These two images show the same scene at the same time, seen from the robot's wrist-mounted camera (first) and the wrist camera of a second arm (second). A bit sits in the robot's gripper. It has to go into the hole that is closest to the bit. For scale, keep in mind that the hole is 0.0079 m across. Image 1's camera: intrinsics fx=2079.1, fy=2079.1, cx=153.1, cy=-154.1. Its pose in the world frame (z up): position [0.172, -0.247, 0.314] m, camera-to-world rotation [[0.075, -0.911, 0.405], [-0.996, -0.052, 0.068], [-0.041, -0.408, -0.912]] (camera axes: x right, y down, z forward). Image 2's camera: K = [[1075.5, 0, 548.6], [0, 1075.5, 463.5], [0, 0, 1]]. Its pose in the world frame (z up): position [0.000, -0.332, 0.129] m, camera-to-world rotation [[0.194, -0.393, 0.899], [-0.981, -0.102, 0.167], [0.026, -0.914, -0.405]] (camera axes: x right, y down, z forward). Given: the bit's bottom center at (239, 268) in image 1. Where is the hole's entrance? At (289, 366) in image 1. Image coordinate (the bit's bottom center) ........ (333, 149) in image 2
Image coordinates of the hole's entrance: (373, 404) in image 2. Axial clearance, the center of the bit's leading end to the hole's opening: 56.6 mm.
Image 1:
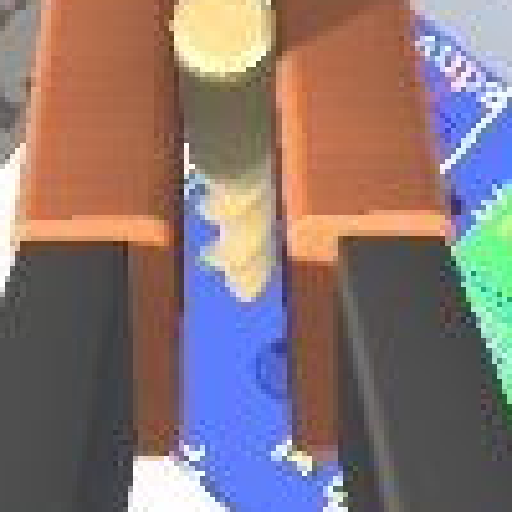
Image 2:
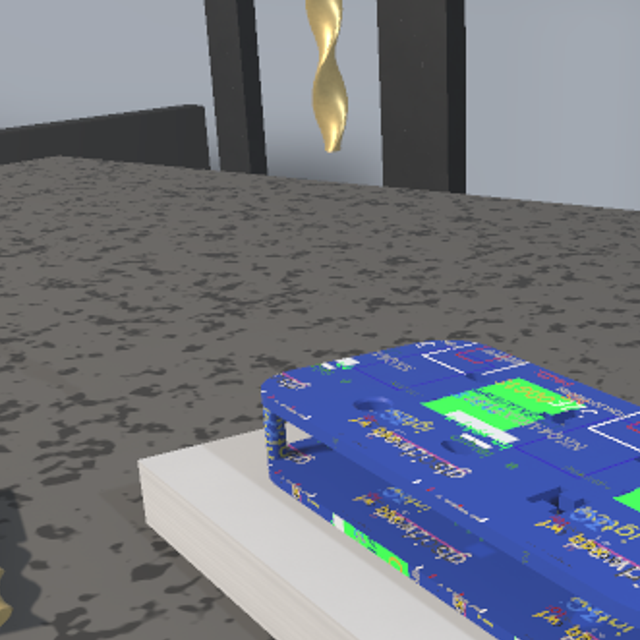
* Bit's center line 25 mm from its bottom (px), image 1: (235, 207)
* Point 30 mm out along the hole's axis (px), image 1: (294, 319)
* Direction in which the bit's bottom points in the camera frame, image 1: [0.05, 0.41, 0.91]
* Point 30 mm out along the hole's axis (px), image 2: (367, 276)
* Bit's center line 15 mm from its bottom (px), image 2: (328, 73)
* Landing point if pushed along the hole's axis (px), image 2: (346, 402)
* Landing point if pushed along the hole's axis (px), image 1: (240, 366)
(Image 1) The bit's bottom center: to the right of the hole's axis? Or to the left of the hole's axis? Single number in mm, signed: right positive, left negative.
-6.3
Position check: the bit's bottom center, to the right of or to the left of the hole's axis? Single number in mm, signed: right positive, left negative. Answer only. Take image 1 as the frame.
-6.3
